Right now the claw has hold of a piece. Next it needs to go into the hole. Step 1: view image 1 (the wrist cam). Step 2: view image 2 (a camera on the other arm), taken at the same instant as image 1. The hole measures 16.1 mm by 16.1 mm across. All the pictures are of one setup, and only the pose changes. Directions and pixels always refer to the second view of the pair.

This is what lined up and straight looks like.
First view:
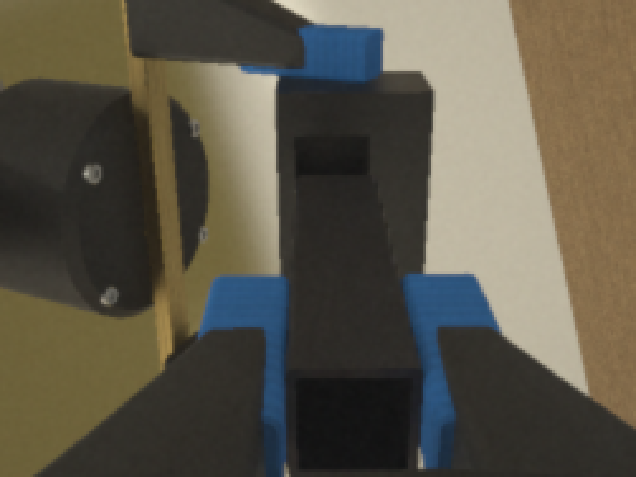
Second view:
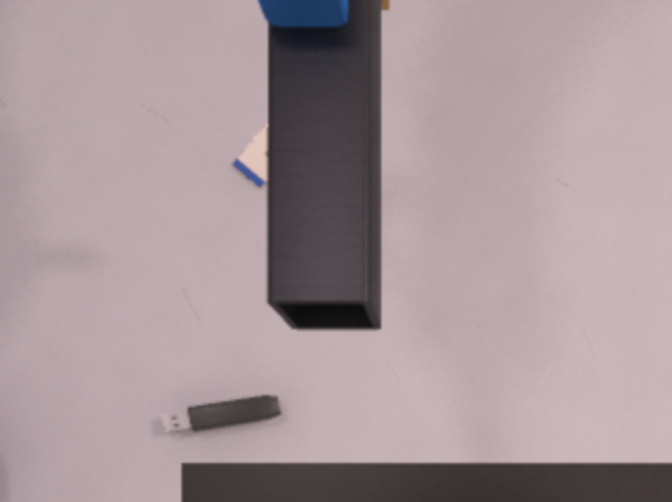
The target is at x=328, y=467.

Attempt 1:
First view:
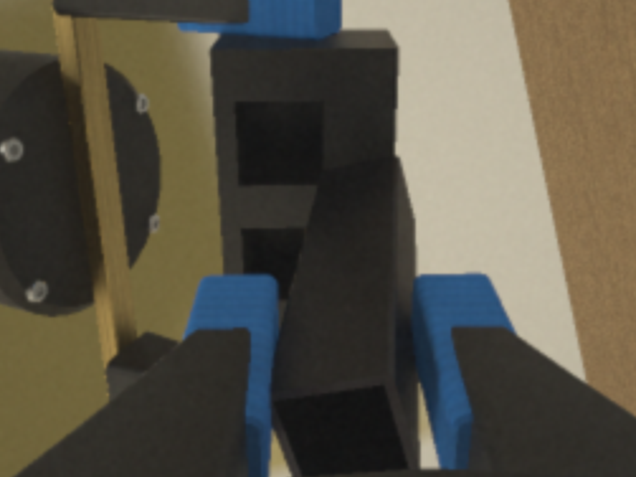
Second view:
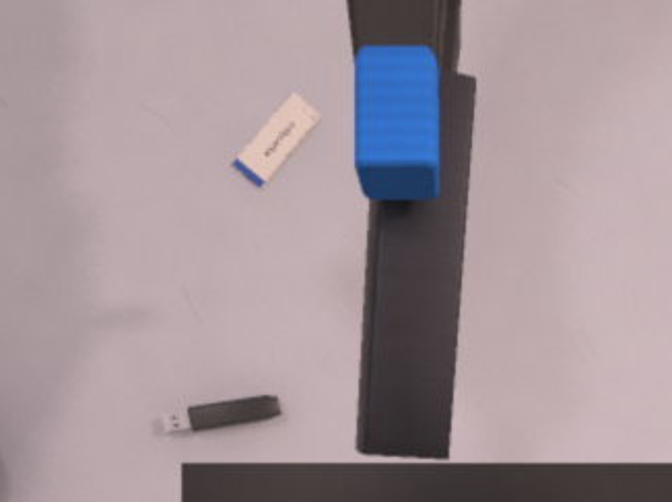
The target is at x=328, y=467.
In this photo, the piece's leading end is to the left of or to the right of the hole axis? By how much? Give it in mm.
11.9 mm right
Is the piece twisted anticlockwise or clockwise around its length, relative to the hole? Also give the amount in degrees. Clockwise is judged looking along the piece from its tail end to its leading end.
15° anticlockwise
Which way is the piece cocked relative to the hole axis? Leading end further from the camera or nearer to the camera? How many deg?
7° further
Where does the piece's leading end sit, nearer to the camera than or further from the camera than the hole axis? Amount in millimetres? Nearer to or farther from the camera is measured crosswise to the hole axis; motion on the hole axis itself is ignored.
14.7 mm further
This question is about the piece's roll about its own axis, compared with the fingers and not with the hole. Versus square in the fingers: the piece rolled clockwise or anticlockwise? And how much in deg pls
15° anticlockwise
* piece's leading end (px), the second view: x=400, y=454
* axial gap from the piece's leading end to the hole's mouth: 3.1 mm
